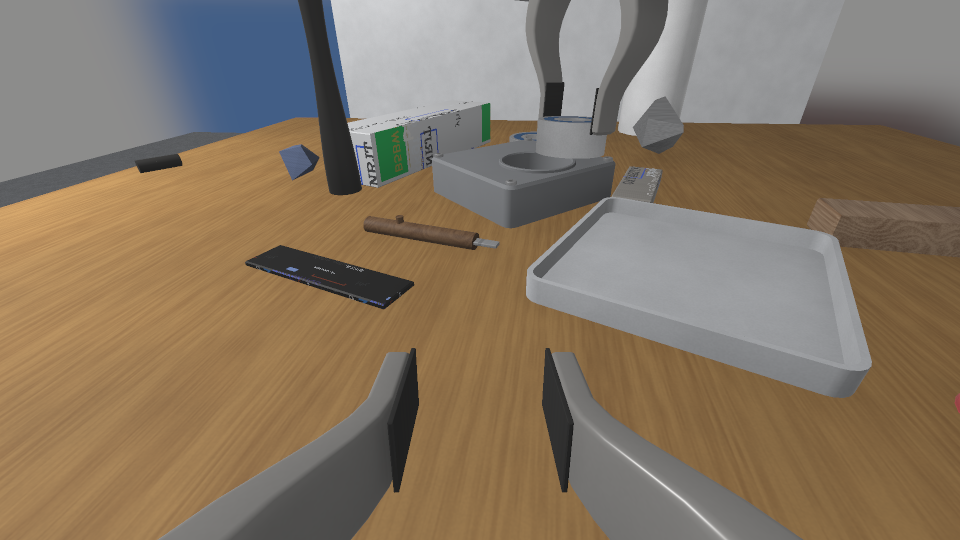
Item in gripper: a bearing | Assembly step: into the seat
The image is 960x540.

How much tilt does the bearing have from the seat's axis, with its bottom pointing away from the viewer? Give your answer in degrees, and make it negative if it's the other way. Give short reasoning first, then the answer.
If it were straight, the bearing would be seen about 77° from end-on
It's seen about 81° from end-on
Its tail end leans 81 - 77 = 4° away from the viewer, so its bottom points toward the viewer
Answer: -4
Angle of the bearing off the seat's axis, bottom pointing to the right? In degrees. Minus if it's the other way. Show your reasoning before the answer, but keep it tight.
Bottom at (569, 152)
20 mm back along its center line: (572, 120)
If it were straight, that would be at (572, 120)
The difference has a component of 0.3 px to the right
At about 1.6 px/mm, that's 0.3 / 1.6 = 0.2 mm
Its tail end leans asin(0.2 / 20) = 1° that way, so its bottom points to the left
Answer: -1
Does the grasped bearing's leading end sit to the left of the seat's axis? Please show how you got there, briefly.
Bottom at (569, 152), seat at (537, 159)
Gap along the axis ≈ 3.7 mm
Pushed straight in, it lands at (568, 157)
Its miss has a component of 31.6 px to the right
Scale that way ≈ 1.53 px/mm
Offset = 31.6 / 1.53 = 20.7 mm
Answer: no
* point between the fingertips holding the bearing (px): (573, 128)
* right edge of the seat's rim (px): (571, 160)
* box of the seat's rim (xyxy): [503, 151, 571, 169]
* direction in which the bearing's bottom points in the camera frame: [-0.01, 0.89, 0.46]
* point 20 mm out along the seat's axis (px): (538, 127)
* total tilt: 4°
